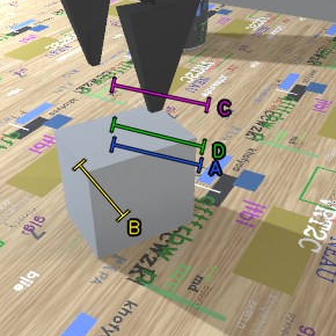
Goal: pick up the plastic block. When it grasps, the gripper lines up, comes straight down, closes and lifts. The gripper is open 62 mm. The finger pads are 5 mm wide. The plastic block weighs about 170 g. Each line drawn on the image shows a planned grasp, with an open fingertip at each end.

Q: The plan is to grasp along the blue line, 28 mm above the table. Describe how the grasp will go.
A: It slips out as the fingers close.
